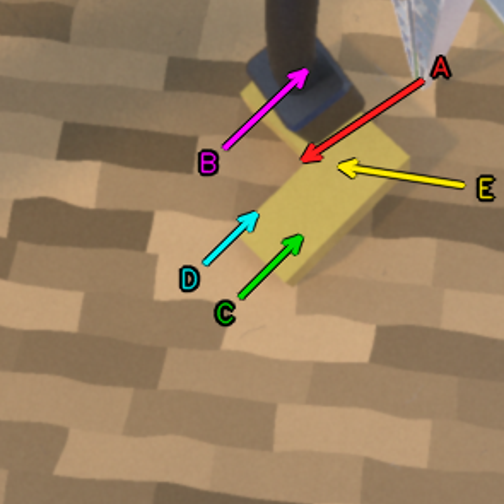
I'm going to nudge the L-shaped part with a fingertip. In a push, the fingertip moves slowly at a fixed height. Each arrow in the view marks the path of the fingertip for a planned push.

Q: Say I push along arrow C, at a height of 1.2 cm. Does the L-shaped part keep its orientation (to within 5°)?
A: No
